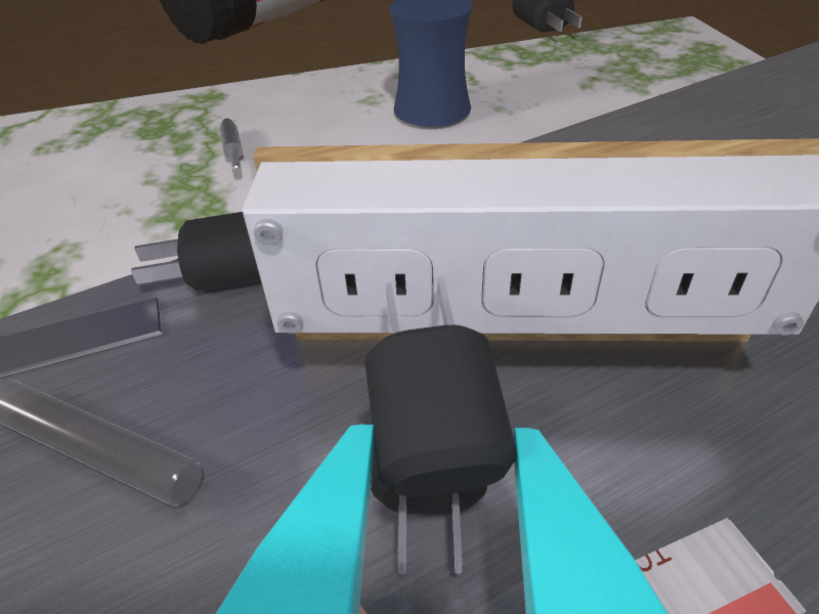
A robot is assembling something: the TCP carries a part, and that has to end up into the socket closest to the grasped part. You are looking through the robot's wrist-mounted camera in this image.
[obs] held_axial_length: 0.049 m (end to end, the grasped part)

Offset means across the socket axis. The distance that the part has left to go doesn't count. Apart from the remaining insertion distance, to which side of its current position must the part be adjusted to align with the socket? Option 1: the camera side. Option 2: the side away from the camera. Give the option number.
2

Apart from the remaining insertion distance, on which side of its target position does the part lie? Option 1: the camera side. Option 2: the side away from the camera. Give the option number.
1

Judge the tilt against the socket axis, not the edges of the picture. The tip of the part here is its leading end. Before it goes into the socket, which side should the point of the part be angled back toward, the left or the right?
It should be angled back toward the right.

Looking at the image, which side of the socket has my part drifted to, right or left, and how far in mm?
Right, 9.7 mm

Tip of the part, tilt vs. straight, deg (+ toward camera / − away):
10°

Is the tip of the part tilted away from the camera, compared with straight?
No
